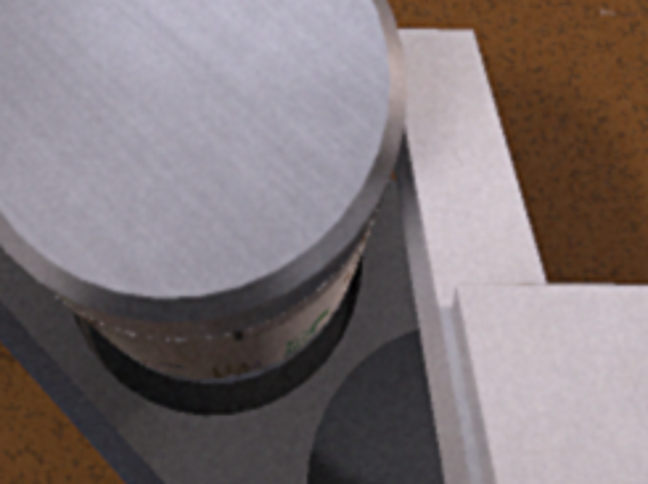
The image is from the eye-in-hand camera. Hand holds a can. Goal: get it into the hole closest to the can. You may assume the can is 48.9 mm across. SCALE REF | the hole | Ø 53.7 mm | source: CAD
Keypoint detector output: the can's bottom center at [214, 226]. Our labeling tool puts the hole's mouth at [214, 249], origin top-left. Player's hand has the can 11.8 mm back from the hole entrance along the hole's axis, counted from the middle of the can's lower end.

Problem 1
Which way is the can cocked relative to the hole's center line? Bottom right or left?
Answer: Right

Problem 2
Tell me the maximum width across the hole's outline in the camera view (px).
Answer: 312

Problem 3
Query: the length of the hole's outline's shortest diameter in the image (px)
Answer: 297

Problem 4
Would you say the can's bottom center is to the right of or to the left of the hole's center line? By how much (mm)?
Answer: 0.1 mm right

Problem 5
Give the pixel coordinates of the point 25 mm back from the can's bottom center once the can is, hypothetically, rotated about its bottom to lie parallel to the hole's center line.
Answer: [212, 189]

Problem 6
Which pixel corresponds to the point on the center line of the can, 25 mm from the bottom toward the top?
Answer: [206, 193]

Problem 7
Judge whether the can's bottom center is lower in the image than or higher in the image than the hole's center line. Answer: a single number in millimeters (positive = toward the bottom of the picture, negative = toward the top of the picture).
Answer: -1.4

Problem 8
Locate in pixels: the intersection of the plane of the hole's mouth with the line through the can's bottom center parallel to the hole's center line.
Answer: [214, 240]

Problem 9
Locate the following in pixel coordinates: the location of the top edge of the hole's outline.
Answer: [215, 104]

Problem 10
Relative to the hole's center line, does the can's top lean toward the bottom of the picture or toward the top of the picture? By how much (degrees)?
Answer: 1.4° down

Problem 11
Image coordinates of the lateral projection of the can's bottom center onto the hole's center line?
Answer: [213, 235]
